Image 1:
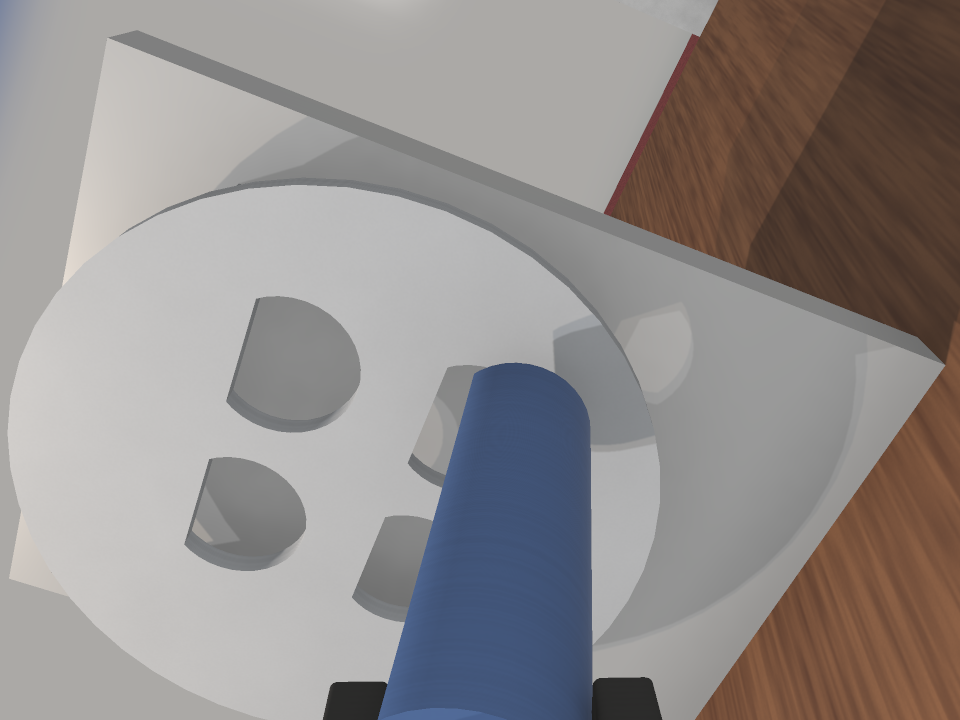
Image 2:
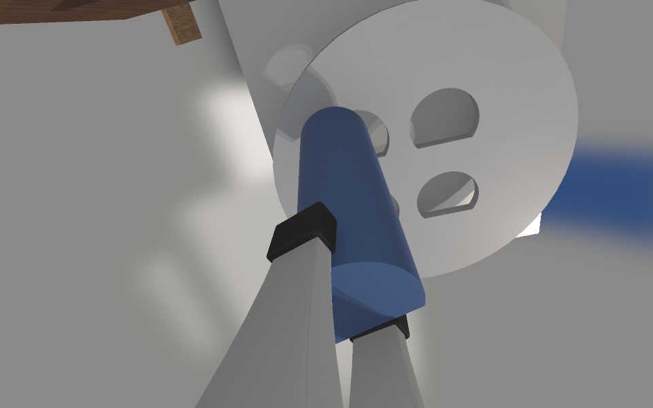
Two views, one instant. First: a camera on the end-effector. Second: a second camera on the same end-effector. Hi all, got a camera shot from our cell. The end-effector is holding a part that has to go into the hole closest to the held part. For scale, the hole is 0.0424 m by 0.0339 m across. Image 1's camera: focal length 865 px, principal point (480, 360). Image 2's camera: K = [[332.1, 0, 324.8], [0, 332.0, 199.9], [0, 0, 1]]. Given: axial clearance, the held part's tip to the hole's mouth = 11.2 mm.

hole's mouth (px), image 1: (468, 431)
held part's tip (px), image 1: (516, 429)
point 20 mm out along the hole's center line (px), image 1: (465, 469)
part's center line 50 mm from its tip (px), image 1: (499, 539)
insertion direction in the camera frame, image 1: [0.03, -0.44, 0.90]
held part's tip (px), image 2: (334, 139)
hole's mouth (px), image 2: (355, 143)
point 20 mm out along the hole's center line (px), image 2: (359, 156)
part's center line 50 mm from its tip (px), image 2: (341, 186)
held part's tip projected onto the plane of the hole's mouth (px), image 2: (333, 133)
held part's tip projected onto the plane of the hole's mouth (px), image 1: (516, 409)
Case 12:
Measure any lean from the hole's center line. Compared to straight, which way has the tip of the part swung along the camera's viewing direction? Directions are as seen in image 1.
Away from the camera
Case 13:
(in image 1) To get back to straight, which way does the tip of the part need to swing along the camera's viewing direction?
Toward the camera
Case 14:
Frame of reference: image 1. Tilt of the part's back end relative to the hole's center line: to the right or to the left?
left
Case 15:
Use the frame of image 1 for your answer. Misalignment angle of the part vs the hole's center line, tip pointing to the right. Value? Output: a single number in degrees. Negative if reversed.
5
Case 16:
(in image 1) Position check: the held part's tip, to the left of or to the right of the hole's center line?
right
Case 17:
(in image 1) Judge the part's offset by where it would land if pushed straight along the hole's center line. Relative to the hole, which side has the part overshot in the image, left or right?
Right
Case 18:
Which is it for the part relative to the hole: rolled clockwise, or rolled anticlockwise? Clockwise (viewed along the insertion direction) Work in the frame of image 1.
anticlockwise
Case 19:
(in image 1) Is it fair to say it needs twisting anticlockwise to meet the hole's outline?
No
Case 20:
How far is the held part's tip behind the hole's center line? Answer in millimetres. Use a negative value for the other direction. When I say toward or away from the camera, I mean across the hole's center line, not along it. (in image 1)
-7.8
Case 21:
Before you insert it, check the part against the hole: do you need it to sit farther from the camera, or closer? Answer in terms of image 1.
Farther
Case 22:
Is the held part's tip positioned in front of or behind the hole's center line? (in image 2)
in front
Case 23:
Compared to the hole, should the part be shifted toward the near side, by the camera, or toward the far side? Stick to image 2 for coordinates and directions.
Toward the far side, 9.8 mm.
